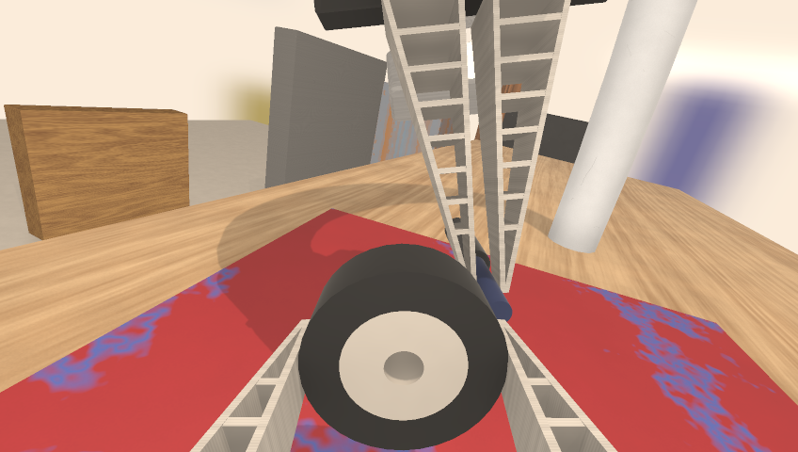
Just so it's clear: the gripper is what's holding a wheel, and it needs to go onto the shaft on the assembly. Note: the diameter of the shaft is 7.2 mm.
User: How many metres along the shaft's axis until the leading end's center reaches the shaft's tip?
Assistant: 0.004 m
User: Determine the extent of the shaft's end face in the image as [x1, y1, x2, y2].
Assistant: [486, 301, 512, 324]
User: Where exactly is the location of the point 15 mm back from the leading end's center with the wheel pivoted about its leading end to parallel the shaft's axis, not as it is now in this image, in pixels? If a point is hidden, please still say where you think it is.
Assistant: (401, 360)
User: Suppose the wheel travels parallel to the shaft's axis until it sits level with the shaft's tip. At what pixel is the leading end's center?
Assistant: (402, 315)
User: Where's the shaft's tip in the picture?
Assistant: (499, 312)
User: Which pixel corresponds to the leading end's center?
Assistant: (402, 323)
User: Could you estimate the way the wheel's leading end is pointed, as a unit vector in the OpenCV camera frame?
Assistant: [-0.02, -0.28, 0.96]
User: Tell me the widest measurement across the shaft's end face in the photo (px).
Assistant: 27 px
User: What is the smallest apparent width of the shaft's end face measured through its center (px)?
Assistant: 23 px
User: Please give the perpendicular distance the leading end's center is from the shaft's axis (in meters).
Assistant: 0.027 m
